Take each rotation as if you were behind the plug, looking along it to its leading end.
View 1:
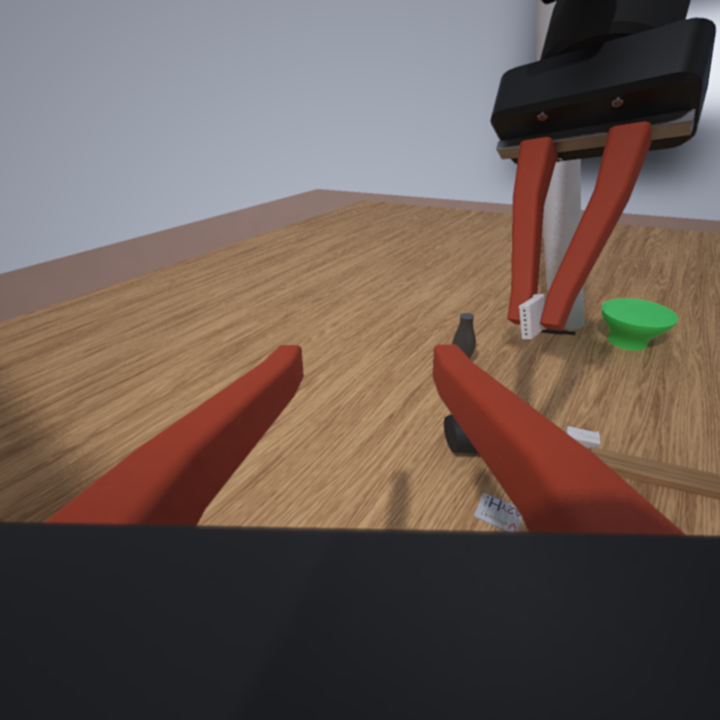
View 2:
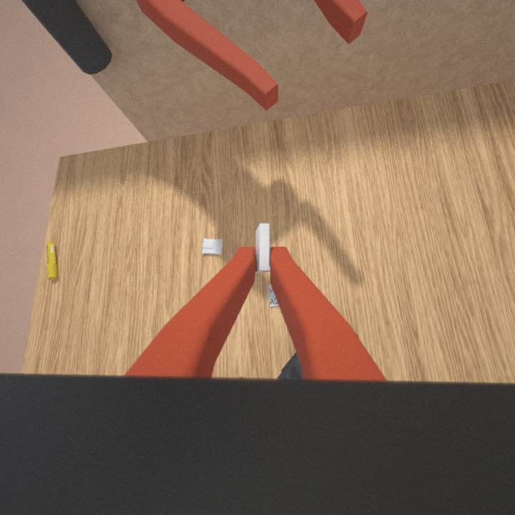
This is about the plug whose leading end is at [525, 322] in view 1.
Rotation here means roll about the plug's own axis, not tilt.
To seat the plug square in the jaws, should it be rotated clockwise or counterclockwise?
Counterclockwise
